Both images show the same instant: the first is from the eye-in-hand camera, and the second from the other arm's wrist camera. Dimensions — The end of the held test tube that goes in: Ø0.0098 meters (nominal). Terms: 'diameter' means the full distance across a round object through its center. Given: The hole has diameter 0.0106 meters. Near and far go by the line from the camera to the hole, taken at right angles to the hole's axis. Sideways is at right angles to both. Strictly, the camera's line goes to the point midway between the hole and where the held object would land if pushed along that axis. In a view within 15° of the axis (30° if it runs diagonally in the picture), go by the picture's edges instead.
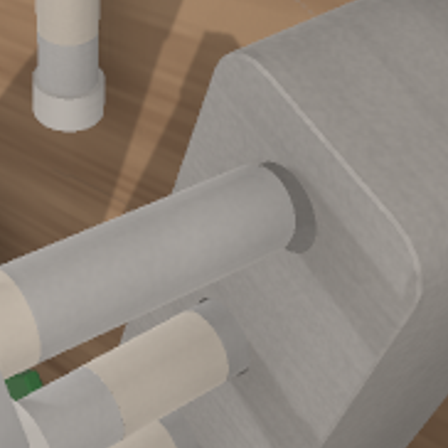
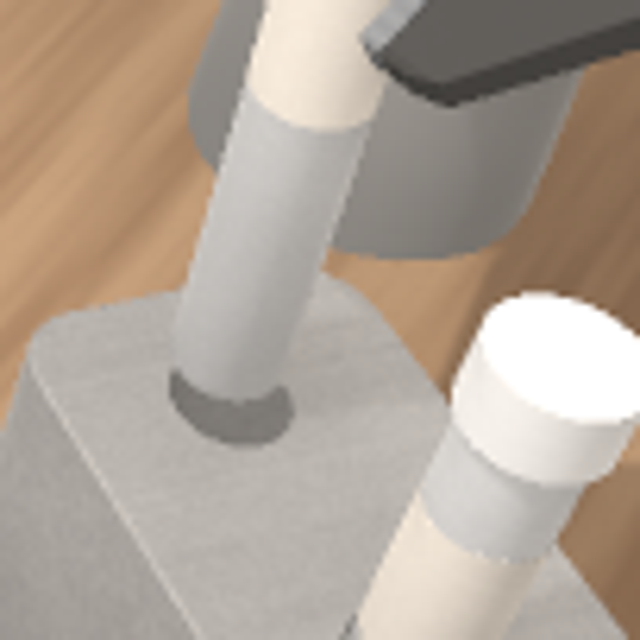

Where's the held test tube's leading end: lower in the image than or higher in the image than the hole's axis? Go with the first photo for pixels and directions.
Higher

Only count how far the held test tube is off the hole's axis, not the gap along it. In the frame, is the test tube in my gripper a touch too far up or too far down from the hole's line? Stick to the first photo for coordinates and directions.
up
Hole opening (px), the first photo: (282, 207)
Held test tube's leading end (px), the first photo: (267, 205)
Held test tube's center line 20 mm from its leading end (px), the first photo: (109, 275)
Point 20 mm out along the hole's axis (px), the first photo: (131, 284)
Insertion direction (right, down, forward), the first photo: [0.77, -0.41, 0.49]
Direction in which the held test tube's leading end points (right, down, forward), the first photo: [0.78, -0.37, 0.51]
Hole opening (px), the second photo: (230, 398)
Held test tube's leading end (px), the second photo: (225, 362)
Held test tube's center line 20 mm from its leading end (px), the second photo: (280, 189)
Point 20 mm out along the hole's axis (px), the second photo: (297, 232)
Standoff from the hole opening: 3 mm
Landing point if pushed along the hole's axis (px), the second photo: (217, 382)
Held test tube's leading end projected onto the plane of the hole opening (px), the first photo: (286, 196)
